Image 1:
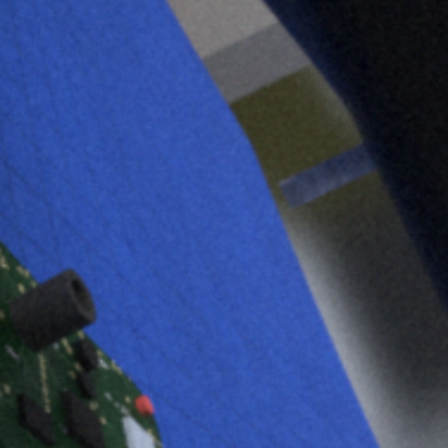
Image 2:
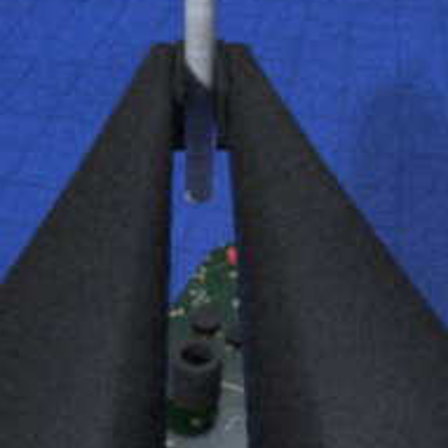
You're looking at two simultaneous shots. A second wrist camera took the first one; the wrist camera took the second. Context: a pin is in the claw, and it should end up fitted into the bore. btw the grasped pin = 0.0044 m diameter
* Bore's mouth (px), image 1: (81, 295)
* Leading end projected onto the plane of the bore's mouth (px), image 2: (197, 347)
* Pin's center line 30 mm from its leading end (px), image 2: (200, 26)
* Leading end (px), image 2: (198, 195)

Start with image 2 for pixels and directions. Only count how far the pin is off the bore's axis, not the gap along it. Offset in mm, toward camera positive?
-2 mm

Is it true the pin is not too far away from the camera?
No
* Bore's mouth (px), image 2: (197, 354)
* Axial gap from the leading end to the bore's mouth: 35 mm
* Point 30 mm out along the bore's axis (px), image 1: (252, 206)
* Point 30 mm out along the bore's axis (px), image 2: (198, 226)
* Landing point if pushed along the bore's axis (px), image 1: (86, 298)
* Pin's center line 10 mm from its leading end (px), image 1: (346, 167)

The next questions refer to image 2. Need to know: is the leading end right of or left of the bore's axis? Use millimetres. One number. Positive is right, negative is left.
0
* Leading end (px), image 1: (285, 195)
